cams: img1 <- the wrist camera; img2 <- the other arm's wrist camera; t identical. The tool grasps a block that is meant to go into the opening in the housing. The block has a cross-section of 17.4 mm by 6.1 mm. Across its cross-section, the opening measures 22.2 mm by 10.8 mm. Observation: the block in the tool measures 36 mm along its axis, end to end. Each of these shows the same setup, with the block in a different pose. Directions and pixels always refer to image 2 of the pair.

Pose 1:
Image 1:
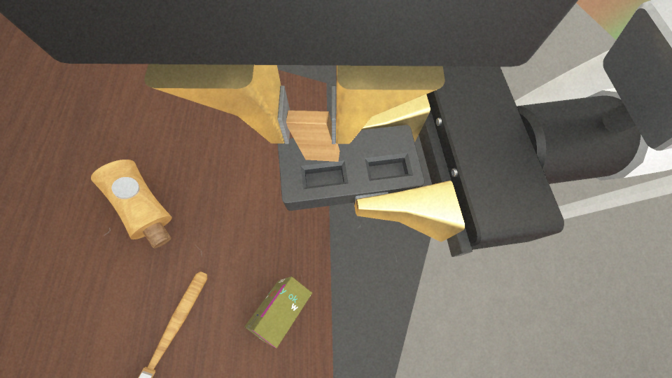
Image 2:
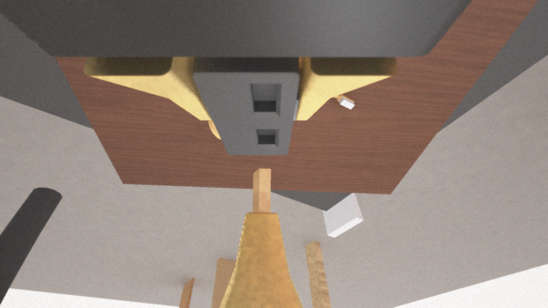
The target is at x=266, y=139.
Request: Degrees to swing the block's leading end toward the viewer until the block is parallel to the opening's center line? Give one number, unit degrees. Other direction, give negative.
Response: -9
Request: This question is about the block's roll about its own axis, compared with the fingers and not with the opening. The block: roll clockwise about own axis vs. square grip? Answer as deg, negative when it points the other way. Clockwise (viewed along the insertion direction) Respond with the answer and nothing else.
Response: 7
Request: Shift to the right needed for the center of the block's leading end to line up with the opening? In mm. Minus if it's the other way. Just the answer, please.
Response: 2
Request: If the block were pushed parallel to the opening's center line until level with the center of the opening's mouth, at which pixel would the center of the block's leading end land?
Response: x=262, y=139
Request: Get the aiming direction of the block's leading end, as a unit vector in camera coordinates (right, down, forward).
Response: [0.00, -0.97, 0.23]
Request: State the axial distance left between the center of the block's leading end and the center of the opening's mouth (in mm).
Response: 19

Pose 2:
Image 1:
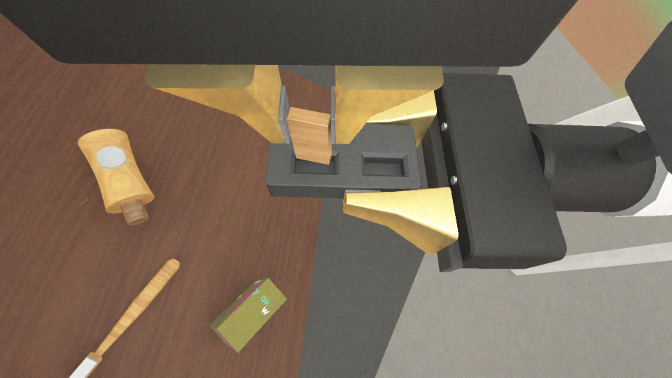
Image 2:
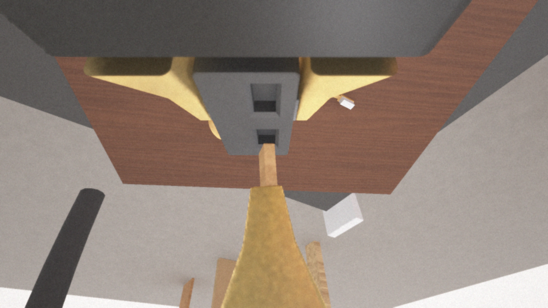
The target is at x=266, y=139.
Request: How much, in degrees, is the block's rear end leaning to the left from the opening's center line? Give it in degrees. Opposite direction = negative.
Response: -4
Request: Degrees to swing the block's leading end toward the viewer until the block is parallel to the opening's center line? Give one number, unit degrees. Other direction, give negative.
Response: -3
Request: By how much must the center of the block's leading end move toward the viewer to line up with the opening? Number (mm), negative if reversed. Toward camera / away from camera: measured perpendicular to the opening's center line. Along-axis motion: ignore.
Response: 1
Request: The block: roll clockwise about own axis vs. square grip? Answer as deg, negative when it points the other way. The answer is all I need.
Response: 12
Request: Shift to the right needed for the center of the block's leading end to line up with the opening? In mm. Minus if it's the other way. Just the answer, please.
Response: 0
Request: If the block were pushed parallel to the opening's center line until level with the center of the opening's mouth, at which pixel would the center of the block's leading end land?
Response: x=266, y=139
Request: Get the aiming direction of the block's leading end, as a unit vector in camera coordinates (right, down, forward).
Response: [-0.06, -0.95, 0.31]
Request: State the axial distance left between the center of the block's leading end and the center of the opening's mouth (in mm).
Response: 6

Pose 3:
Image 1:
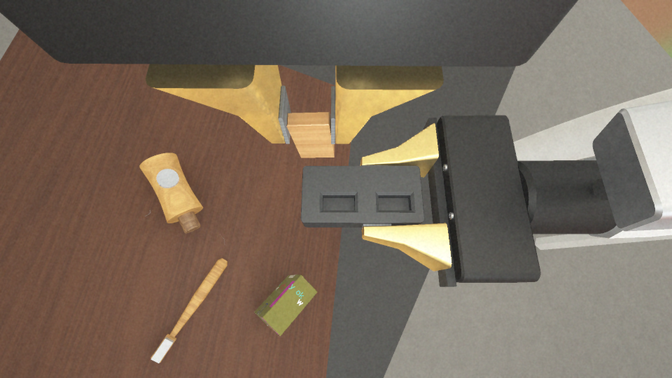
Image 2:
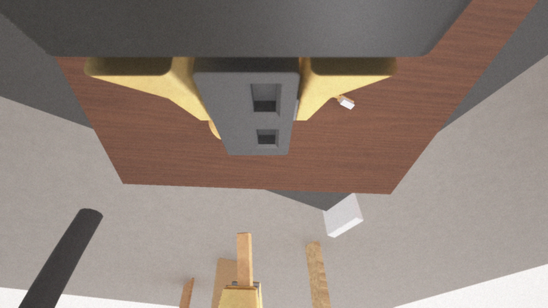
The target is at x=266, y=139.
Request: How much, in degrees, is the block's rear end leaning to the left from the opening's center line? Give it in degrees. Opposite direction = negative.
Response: -4
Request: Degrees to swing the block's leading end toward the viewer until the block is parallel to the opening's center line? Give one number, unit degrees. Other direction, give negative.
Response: -2
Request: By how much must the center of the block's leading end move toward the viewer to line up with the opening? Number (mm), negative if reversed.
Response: 12
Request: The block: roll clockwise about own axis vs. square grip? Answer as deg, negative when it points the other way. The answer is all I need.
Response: 0
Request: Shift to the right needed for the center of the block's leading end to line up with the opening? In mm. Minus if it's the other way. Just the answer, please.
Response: 11
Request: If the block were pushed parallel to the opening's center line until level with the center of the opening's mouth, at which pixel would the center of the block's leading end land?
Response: x=247, y=146
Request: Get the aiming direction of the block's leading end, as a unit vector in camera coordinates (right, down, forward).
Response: [-0.07, -0.94, 0.33]
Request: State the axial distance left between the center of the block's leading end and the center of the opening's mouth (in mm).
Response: 52
